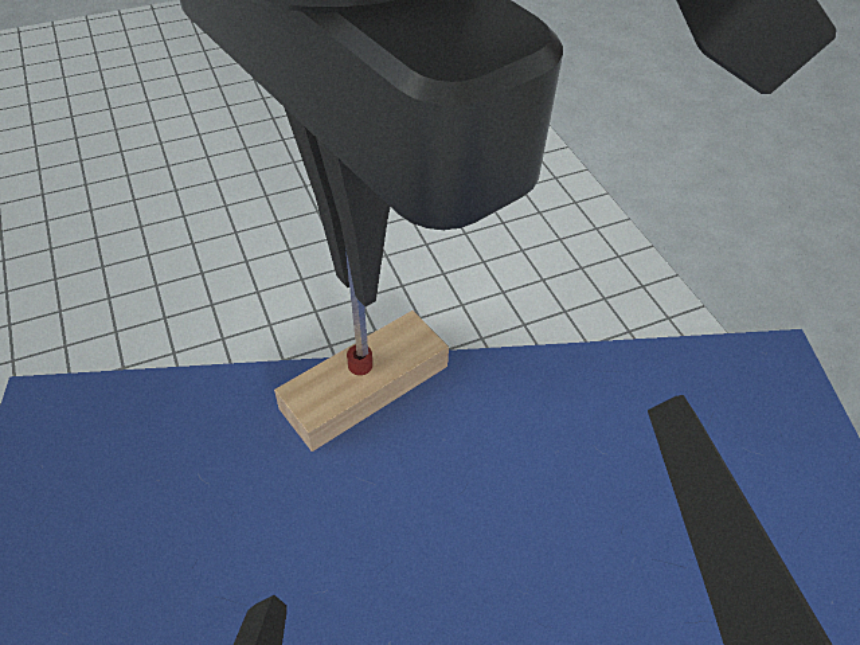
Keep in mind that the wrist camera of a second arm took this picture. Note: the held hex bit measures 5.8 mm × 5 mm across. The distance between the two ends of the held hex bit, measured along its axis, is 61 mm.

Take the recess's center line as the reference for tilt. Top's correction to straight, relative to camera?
3° toward the camera.

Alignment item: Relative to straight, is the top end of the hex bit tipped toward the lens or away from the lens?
The top end is tipped 3° away from the lens.

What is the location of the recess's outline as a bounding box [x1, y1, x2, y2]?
[352, 348, 366, 359]

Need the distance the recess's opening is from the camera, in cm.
31.7 cm

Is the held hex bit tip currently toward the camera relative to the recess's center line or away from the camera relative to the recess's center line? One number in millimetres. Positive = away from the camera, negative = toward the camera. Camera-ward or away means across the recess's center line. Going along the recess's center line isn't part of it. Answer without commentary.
1

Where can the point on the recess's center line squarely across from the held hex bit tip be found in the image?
[359, 353]

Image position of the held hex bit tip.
[362, 352]

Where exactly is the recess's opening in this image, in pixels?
[359, 354]

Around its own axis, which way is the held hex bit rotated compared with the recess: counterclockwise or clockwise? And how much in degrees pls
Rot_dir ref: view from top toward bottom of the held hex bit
Hard to tell from this view: probably between 11° clockwise and 18° counterclockwise. A closer look or another angle would help.

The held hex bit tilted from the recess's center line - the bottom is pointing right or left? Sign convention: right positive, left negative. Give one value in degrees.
1
